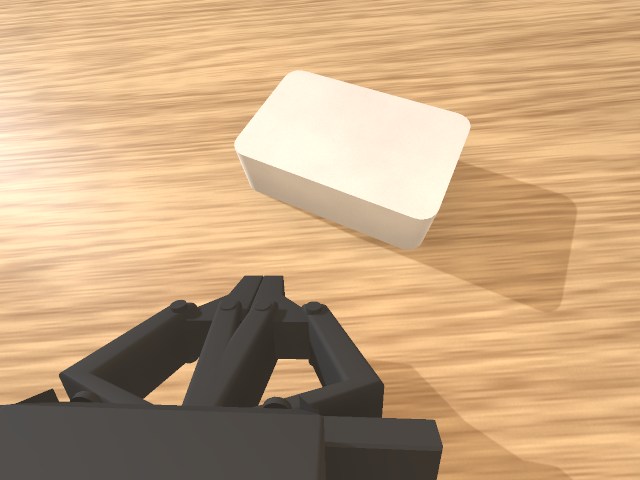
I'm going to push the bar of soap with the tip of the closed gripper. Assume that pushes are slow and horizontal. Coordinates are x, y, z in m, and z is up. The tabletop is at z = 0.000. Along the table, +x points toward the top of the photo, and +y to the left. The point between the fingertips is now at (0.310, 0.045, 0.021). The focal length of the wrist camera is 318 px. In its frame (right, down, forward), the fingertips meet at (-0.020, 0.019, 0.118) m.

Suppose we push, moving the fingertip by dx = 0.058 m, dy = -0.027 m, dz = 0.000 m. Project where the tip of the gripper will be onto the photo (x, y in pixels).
(333, 166)

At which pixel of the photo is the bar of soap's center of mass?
(350, 154)

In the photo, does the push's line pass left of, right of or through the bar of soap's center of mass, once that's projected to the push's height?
Through it

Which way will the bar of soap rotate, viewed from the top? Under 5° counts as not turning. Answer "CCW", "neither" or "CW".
neither

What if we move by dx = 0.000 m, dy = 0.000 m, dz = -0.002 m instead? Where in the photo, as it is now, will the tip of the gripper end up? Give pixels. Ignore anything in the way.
(266, 293)
